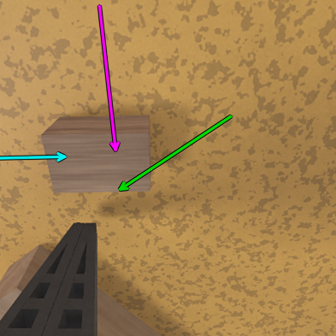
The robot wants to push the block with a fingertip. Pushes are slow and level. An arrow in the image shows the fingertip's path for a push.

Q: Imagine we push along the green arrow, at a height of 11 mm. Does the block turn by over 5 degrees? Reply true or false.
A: true
